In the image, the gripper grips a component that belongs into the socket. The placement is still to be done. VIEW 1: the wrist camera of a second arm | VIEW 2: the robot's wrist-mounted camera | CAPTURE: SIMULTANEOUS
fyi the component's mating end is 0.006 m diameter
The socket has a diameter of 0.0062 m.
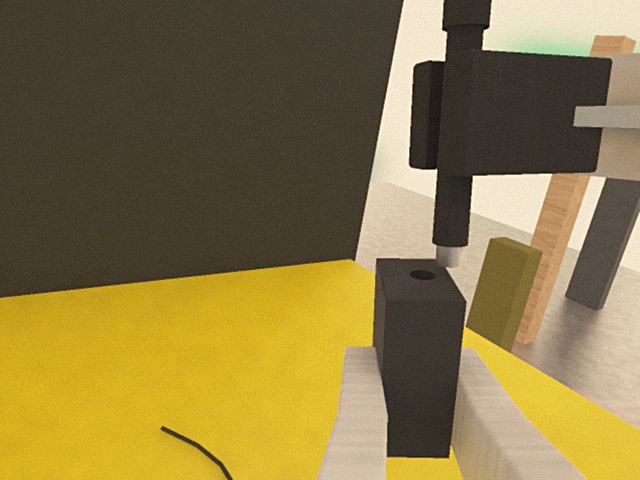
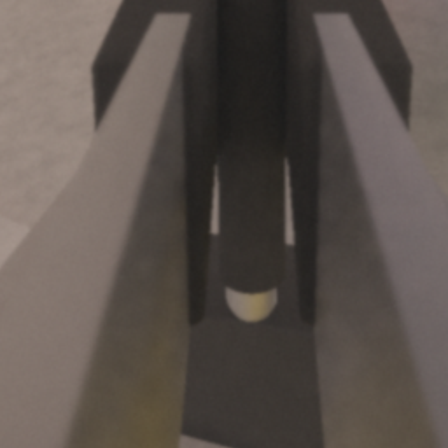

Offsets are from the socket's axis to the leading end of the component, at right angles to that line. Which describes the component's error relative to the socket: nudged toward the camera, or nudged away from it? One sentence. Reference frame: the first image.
It's nudged away from the camera.
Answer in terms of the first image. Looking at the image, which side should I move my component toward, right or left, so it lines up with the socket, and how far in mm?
Left, 5.6 mm
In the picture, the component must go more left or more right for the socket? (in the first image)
More left
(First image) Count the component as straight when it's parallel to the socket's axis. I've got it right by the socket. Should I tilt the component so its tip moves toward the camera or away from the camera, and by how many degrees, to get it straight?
Tip away from the camera, 4°
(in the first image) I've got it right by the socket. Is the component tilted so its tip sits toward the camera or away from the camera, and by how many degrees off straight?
Tip toward the camera, 4°
